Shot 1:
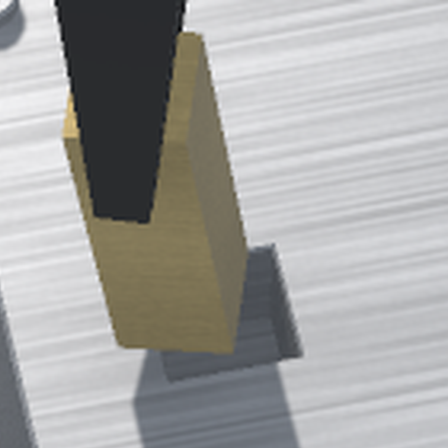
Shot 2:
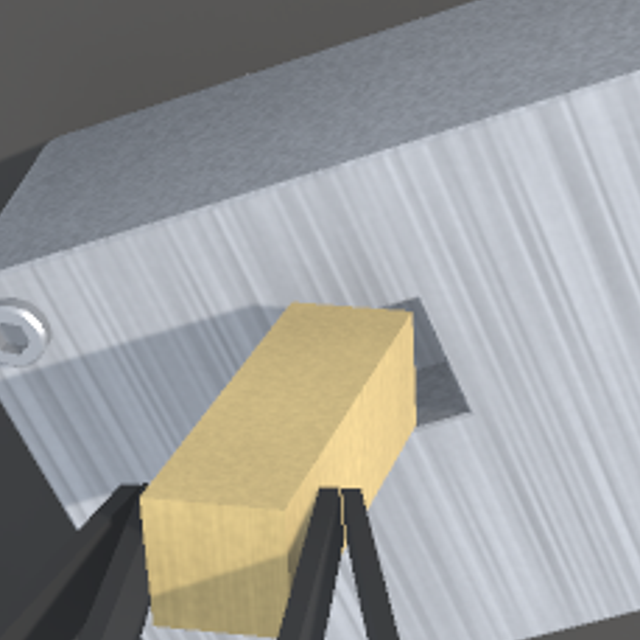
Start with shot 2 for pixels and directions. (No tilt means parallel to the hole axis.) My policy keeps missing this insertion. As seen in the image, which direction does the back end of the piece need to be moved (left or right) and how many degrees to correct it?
Right, 7 degrees
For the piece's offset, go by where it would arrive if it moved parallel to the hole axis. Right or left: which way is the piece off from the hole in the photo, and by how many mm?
Left, 3 mm
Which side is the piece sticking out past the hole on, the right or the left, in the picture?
left
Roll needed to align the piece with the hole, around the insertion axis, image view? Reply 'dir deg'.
ccw 20
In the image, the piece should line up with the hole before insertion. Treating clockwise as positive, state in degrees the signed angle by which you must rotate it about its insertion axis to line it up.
-20°
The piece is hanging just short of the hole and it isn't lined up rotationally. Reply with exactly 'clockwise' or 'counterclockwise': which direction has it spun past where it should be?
clockwise
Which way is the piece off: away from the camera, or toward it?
toward
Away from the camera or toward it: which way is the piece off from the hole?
toward
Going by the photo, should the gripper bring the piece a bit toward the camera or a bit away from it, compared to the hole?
A bit away from the camera, 3 mm.
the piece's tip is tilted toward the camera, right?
no
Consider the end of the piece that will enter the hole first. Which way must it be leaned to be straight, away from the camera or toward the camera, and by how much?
Toward the camera, 4°
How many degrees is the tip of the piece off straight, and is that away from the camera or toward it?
4°, away from the camera
